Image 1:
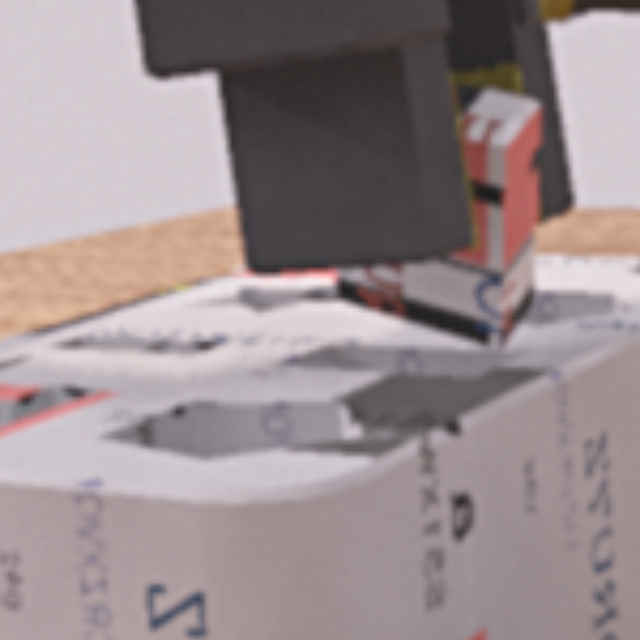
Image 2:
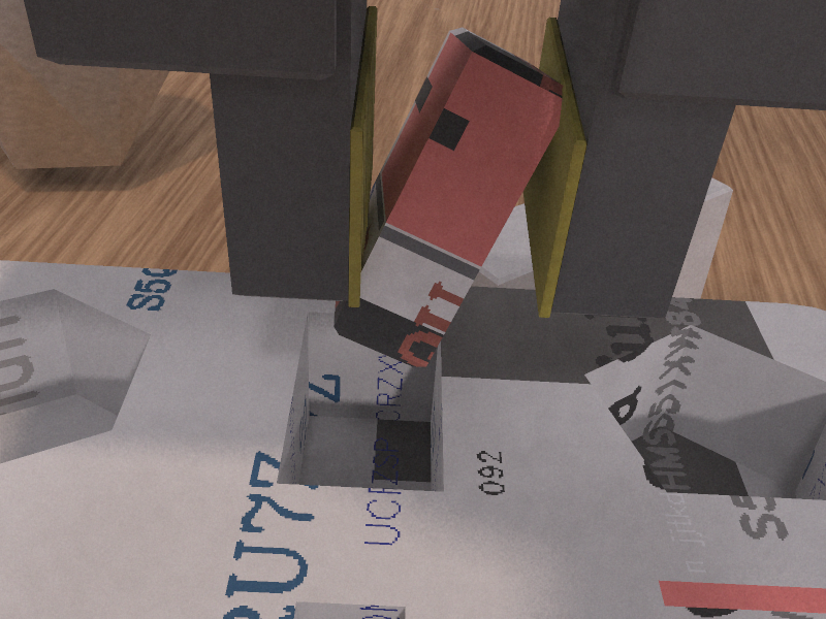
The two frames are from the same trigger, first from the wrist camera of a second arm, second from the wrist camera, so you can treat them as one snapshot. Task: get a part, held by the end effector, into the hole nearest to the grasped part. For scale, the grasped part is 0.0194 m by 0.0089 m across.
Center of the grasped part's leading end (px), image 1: [434, 308]
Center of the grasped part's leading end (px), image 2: [374, 313]
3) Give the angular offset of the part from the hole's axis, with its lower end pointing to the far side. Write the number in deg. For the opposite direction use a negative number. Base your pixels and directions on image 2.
-15
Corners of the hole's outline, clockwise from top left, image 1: [268, 366], [329, 342], [528, 352], [474, 377]
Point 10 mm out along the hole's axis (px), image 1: [392, 268]
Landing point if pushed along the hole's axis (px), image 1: [437, 361]
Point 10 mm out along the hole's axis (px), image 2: [371, 307]
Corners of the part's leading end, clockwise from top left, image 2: [342, 268], [403, 295], [412, 366], [338, 335]
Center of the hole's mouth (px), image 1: [398, 359]
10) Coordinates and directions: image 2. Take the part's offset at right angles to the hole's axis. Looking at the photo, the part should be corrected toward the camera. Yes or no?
Yes
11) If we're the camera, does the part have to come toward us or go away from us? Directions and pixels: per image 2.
toward us
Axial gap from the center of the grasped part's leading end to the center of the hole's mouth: 6 mm
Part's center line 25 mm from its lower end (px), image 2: [497, 76]
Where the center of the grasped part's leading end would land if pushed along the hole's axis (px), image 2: [372, 359]
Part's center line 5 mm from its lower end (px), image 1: [434, 271]
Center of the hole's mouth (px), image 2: [368, 391]
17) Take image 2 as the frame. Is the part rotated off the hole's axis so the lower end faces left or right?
Left
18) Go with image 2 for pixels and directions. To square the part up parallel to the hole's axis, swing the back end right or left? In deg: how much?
Left, 24°
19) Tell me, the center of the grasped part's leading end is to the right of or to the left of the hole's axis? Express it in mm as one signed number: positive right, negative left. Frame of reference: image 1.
4
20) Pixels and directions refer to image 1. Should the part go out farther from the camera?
Yes
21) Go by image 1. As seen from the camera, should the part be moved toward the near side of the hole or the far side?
far
